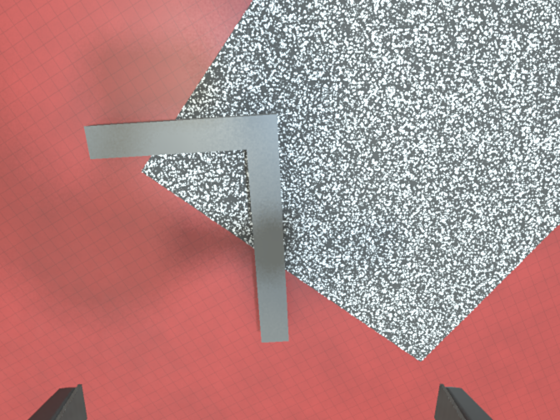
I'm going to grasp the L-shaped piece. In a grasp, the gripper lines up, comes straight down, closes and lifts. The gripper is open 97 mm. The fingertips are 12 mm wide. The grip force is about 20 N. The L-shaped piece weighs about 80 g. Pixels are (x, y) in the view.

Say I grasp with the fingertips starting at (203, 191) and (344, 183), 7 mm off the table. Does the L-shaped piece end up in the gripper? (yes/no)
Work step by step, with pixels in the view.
Way in: clear.
The fingers overlap it by 9 mm from their tips.
Width at the pads: 20 mm
Once gripped, the pads press on it head-on.
Weight: about 80 g
Center of mass: (232, 199), 24 mm horizontally from the middle of where it's gripped
The pads can hold that.
Answer: yes
